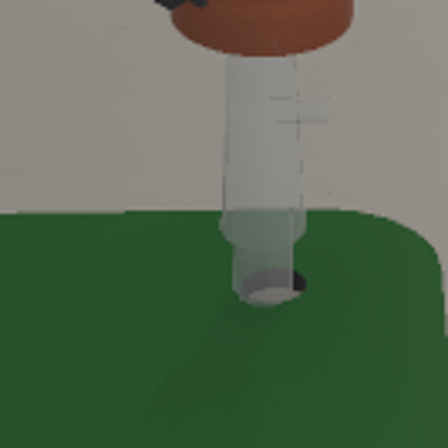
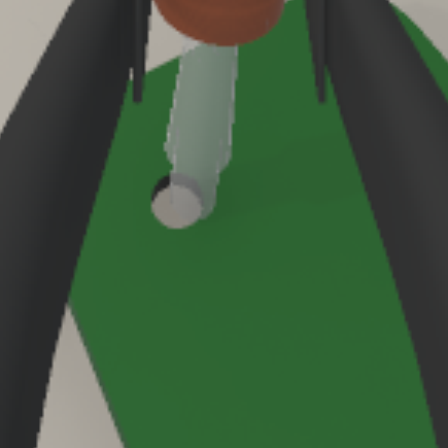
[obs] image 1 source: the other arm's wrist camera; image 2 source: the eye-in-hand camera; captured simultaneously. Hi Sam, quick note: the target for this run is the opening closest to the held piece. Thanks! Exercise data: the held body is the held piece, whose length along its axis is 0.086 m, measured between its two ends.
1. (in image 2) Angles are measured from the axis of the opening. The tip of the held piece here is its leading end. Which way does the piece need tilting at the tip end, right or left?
Right

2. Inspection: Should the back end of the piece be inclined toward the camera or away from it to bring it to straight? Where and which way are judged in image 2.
The back end should be inclined 5.5° toward the camera.

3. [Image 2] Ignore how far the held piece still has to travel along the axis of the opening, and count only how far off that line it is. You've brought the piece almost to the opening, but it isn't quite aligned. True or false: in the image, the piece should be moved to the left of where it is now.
True

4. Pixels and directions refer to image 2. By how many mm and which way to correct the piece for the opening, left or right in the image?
3 mm left

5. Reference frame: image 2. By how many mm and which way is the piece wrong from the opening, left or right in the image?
3 mm right
